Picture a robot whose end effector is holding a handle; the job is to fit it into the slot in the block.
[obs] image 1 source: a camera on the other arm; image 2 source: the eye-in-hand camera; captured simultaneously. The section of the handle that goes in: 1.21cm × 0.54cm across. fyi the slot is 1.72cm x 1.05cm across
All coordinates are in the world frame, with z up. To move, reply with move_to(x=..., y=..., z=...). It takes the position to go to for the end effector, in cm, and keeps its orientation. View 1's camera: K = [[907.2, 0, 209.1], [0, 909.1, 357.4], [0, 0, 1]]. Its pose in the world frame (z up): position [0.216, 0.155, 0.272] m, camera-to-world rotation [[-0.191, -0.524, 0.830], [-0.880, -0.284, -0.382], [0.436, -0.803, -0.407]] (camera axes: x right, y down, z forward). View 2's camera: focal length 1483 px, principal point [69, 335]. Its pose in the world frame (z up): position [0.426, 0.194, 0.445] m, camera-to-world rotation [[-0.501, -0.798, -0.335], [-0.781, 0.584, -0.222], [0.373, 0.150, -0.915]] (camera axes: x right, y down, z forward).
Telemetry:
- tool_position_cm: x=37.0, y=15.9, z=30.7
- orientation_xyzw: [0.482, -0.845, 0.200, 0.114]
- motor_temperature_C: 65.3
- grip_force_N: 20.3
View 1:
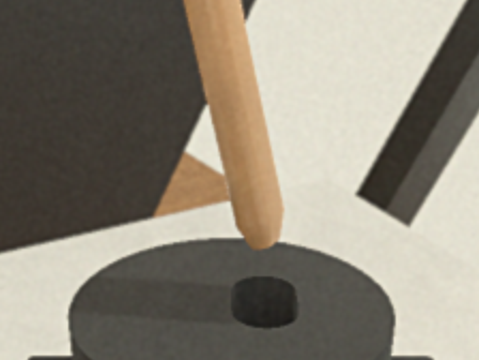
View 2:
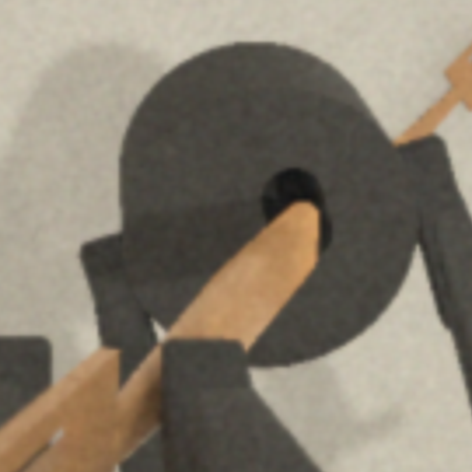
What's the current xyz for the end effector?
x=37.0, y=15.9, z=30.7
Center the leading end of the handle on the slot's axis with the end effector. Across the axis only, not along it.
move_to(x=37.0, y=15.9, z=30.7)
